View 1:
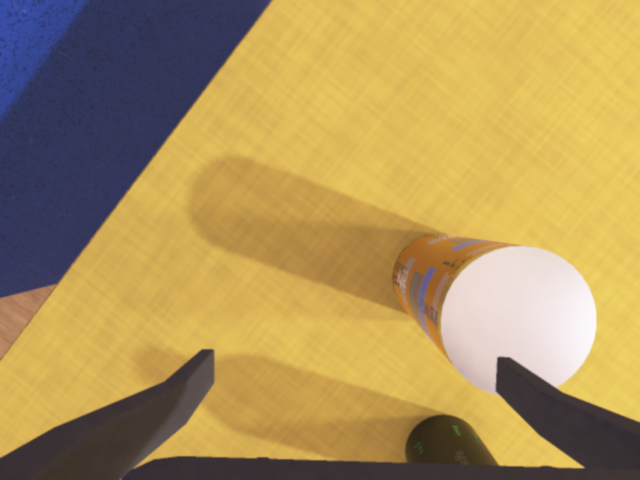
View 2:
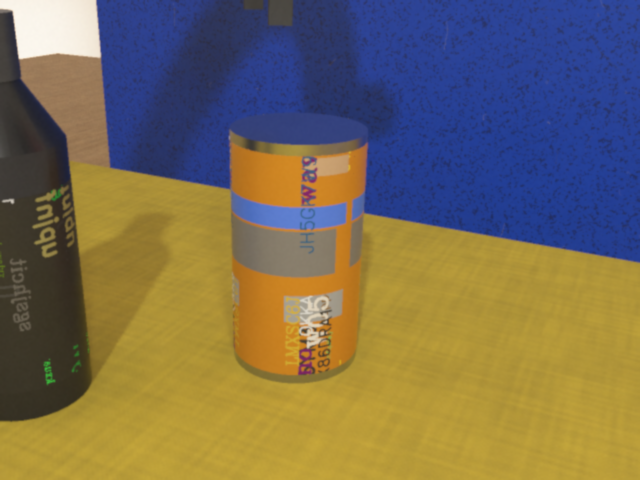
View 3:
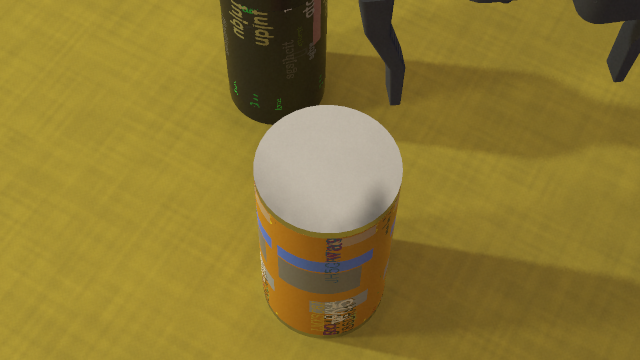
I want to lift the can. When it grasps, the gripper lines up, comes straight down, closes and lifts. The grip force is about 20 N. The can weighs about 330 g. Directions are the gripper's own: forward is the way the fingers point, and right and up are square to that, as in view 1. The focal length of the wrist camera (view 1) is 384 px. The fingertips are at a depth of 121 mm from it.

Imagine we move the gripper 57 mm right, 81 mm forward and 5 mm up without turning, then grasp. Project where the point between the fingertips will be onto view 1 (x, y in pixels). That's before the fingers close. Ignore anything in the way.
[452, 302]

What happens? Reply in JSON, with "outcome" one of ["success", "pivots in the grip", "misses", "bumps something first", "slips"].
{"outcome": "bumps something first"}

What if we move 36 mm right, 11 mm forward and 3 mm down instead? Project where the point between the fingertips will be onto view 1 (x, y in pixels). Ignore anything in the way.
[456, 368]

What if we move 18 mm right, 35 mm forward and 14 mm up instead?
[393, 303]

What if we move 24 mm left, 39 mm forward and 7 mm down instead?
[290, 348]

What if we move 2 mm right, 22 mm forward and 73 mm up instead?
[360, 150]

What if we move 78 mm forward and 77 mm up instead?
[347, 160]

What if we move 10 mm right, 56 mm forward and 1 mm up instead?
[367, 320]

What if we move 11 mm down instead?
[353, 404]
